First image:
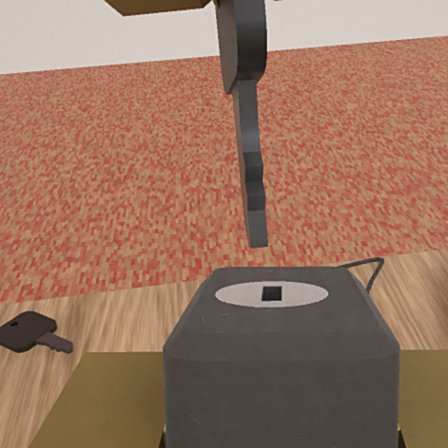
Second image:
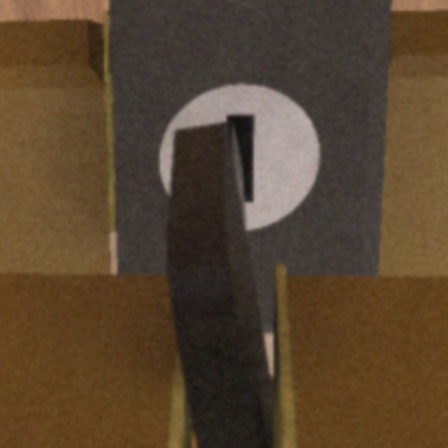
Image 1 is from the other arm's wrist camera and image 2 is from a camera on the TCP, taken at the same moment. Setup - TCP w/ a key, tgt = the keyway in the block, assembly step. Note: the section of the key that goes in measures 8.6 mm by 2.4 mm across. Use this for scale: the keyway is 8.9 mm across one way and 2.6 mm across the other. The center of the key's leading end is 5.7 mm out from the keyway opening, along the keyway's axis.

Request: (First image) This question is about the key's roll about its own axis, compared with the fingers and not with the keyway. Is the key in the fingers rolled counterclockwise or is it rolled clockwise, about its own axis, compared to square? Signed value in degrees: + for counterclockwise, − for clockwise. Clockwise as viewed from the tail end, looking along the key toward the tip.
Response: 9
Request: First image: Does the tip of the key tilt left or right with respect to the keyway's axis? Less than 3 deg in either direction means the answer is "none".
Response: Right
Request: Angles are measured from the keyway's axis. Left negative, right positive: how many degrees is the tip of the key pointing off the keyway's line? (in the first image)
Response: 5°
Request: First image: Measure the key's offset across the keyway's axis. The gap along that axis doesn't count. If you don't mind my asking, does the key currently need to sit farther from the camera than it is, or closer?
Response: closer
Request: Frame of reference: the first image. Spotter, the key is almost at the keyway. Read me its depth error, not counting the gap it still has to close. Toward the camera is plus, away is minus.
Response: -2.9 mm
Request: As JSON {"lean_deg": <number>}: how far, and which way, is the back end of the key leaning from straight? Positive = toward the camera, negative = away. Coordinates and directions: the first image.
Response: {"lean_deg": -3}
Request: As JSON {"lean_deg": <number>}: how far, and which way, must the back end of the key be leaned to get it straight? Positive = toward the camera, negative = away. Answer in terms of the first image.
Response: {"lean_deg": 3}
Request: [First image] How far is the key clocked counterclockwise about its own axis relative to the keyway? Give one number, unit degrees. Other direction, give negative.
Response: 9
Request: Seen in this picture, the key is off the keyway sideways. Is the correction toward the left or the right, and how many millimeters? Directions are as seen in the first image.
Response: Toward the right, 1.7 mm
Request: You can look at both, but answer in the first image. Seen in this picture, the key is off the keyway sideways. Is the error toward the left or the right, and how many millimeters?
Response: Toward the left, 1.7 mm
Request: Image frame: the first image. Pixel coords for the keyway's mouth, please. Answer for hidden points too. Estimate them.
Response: [271, 293]
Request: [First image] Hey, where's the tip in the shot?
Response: [258, 246]
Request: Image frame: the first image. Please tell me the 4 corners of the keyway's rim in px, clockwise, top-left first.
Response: [262, 286], [281, 285], [281, 301], [260, 301]
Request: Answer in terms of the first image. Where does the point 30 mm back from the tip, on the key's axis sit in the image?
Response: [237, 13]
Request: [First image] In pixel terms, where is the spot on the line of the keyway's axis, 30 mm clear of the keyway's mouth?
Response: [269, 53]
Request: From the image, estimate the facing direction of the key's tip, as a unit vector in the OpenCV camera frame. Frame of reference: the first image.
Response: [0.08, 0.99, 0.12]
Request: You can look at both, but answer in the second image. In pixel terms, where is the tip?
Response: [226, 156]
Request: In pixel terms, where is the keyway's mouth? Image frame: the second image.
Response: [239, 159]
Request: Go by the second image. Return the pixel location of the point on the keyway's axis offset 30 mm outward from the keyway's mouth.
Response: [281, 335]
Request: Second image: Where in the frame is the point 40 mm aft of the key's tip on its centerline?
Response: [232, 412]
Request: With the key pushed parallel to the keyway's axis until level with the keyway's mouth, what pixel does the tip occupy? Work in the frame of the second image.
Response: [220, 130]
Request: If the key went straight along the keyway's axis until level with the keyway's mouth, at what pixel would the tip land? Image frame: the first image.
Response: [258, 288]
